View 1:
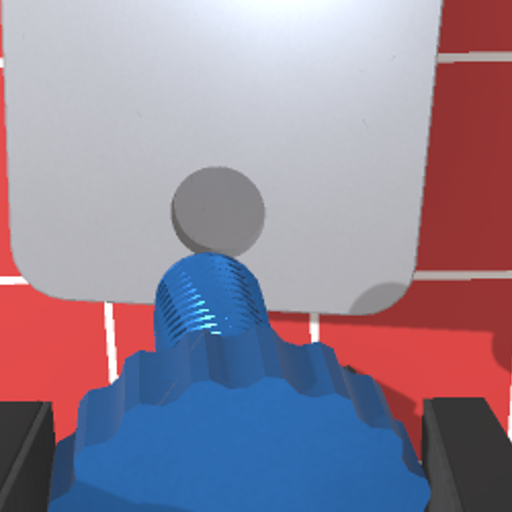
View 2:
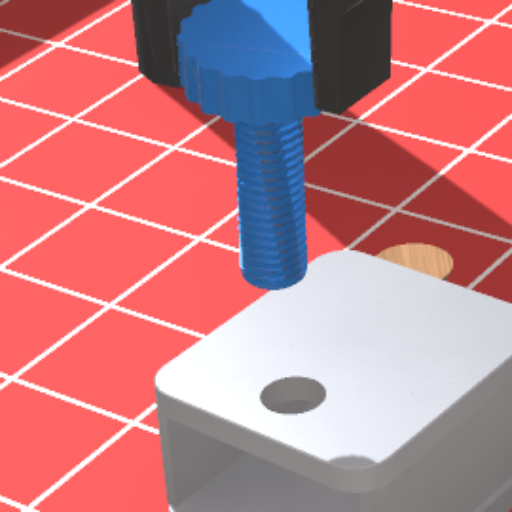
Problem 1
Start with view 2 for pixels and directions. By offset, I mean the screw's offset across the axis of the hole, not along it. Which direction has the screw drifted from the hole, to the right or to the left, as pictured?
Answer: It has drifted to the left.
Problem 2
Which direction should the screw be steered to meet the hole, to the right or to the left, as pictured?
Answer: It should be steered to the right.
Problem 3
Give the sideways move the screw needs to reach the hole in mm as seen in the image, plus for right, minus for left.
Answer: +2.1 mm
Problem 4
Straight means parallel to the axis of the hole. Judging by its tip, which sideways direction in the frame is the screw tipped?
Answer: Left
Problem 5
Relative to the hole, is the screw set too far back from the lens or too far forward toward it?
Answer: Too far forward toward the lens, 3.2 mm.
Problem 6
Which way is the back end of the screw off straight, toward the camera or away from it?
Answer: Toward the camera, by 7°.
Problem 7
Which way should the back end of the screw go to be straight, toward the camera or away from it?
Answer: Away from the camera, by 7°.
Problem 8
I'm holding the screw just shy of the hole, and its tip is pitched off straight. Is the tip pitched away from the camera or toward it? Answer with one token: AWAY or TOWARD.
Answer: AWAY
